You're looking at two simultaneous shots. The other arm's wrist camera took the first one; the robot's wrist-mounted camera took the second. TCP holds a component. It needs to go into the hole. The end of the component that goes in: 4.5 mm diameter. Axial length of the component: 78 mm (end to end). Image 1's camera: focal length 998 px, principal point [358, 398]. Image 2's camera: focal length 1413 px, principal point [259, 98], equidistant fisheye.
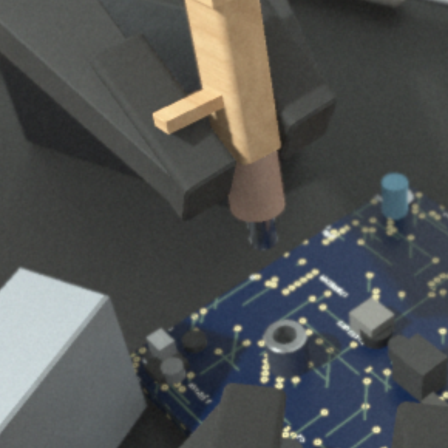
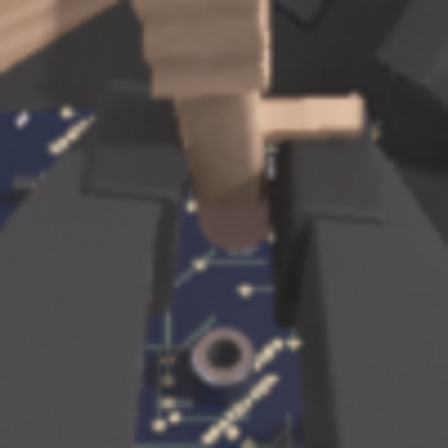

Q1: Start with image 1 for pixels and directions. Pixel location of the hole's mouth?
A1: [284, 334]
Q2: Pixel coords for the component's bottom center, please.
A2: [264, 242]
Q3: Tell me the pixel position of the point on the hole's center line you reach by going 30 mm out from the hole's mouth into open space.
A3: [267, 216]
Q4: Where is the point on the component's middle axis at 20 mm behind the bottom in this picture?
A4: [245, 137]
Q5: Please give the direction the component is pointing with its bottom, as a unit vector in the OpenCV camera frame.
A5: [0.07, 0.69, 0.72]
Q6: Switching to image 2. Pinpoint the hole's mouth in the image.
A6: [223, 354]
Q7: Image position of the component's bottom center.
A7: [240, 239]
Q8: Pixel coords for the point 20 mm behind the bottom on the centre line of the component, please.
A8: [228, 161]
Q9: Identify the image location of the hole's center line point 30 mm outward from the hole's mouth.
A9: [217, 242]
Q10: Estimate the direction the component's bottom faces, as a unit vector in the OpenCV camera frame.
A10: [0.05, 0.50, 0.87]
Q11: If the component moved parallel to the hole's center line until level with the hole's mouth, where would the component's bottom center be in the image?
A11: [243, 341]
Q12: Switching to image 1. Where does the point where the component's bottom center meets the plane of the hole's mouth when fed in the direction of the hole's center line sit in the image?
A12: [280, 347]
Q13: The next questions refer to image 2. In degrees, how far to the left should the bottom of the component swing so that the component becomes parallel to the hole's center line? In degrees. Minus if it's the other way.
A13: 3
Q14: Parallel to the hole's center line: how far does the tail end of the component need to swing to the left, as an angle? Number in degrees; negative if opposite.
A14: -3
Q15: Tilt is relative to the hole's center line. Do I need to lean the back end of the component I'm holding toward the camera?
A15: No.
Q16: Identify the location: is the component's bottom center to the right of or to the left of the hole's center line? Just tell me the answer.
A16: Right
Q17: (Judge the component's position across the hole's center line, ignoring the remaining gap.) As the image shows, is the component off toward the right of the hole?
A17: Yes
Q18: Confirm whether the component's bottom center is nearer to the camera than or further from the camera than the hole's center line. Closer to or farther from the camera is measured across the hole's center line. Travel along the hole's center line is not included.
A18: Further
